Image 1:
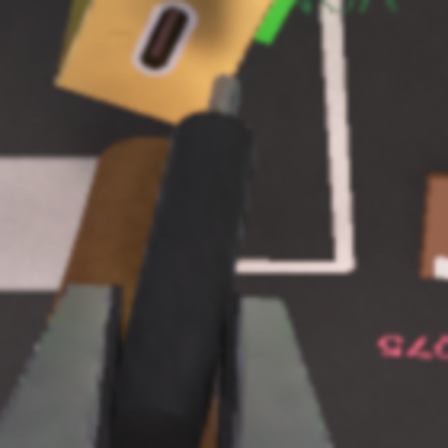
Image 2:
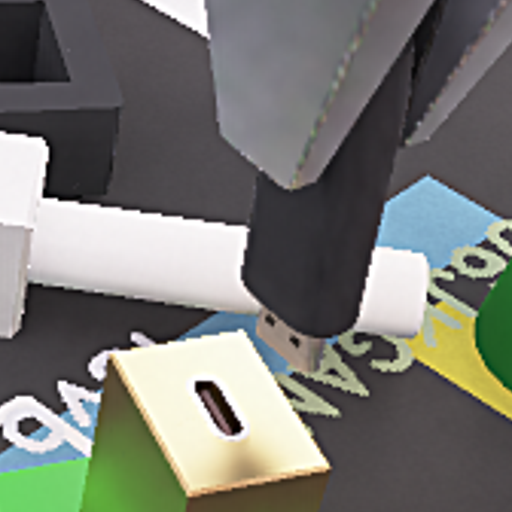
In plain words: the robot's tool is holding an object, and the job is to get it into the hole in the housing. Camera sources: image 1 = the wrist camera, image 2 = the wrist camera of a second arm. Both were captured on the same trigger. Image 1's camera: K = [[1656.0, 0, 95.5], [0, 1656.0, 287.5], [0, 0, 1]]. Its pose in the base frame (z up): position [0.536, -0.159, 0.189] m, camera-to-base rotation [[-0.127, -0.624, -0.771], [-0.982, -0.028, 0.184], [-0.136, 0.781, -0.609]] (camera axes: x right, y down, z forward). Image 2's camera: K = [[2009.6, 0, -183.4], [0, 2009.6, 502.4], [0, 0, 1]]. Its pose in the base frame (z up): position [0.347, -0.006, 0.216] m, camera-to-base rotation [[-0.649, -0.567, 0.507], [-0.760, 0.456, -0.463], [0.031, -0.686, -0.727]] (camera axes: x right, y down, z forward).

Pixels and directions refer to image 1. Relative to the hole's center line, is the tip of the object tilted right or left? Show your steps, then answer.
Tip at (224, 105)
30 mm back along its center line: (169, 363)
If it were straight, that would be at (190, 369)
The difference has a component of 21.8 px left
At about 12.38 px/mm, that's 21.8 / 12.38 = 1.8 mm
Its tail end leans asin(1.8 / 30) = 3° that way, so its tip points right
=> right
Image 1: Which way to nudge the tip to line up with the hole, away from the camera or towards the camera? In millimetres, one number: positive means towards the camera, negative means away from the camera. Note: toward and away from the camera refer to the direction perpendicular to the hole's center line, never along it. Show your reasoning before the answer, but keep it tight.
Image 1: tip at (224, 105), hole at (164, 38)
Image 2: tip at (287, 350), hole at (217, 407)
Let g be the gap along the axis, d the offset away from image 1's camera, and s the offset to the right in image 1
s ≈ 6.4 mm
In image 1 it looks 5.1 mm out along the axis: 0.69 g + 0.72 d - 0.02 s = 5.1
In image 2 it looks 7.1 mm out along the axis: 0.74 g - 0.46 d + 0.49 s = 7.1
Solving: g = 6.2 mm, d = 1.3 mm
=> 1.3
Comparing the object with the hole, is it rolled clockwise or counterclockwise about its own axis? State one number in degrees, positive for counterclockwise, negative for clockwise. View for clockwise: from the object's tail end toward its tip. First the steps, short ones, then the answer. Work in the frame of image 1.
Across its tip, its midline runs from (210, 103) to (237, 107)
Matched to the hole, that would run from (211, 100) to (236, 109)
So it's rolled about 17° counterclockwise
=> 17
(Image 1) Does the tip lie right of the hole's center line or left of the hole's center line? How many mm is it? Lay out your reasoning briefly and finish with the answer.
Tip at (224, 105), hole at (164, 38)
Gap along the axis ≈ 6.2 mm
Pushed straight in, it lands at (229, 58)
Its miss has a component of 68.0 px right
Scale that way ≈ 10.65 px/mm
Offset = 68.0 / 10.65 = 6.4 mm
=> 6.4 mm right
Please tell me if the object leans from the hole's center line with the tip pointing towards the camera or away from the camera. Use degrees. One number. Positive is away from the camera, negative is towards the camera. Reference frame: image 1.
1
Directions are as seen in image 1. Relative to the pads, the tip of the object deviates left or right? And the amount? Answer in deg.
6° right
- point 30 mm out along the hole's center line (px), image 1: (123, 288)
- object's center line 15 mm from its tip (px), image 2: (310, 235)
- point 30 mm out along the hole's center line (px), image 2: (275, 169)
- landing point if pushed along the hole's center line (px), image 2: (275, 394)
